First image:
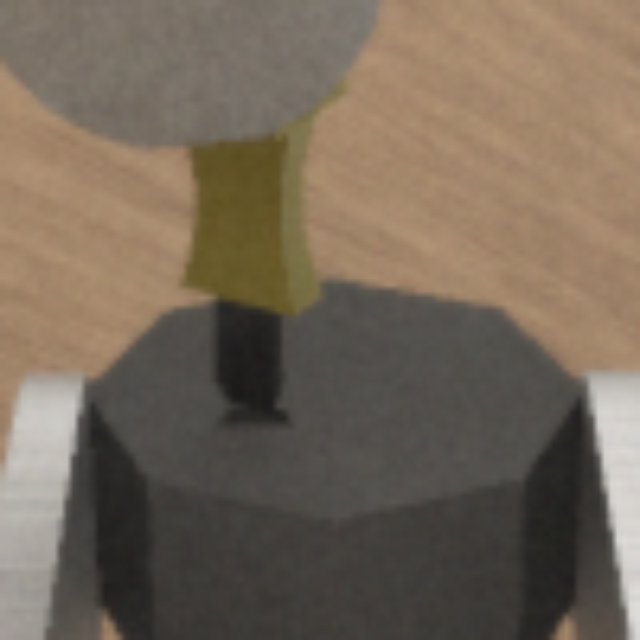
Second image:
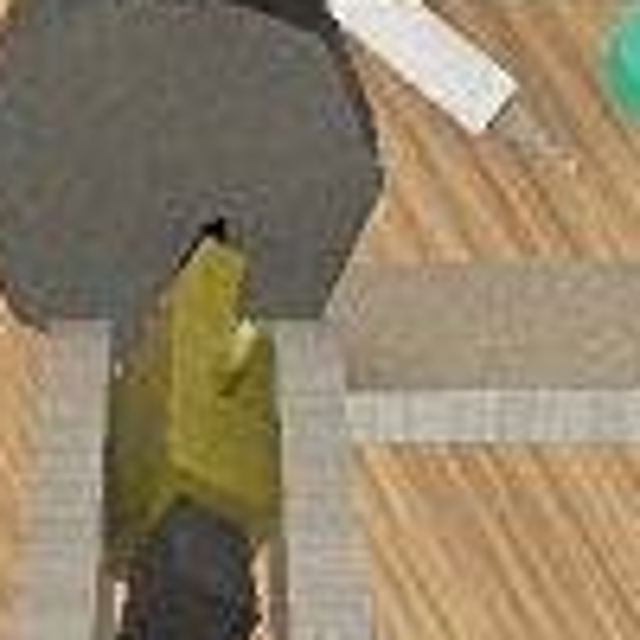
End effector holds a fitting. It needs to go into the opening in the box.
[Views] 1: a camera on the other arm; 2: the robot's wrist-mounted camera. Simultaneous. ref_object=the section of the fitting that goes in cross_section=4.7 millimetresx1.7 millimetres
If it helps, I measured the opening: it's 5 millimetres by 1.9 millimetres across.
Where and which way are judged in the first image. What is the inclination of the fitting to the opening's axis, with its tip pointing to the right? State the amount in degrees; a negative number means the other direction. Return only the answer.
0

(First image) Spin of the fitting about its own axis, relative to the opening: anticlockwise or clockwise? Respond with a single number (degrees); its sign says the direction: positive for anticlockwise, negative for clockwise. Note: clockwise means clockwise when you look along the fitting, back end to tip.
-30

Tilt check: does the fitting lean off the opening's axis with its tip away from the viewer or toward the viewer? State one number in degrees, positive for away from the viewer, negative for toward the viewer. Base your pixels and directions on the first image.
-1
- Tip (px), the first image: (254, 405)
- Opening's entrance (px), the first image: (255, 417)
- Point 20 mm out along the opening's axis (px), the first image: (249, 129)
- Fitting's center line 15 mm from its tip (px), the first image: (248, 191)
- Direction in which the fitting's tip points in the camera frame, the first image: [0.03, 0.90, 0.43]
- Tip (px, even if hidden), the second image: (197, 247)
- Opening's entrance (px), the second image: (215, 246)
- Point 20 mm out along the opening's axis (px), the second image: (217, 362)
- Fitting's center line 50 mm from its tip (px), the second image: (187, 592)
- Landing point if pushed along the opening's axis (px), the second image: (197, 247)
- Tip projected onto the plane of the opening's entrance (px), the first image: (254, 407)
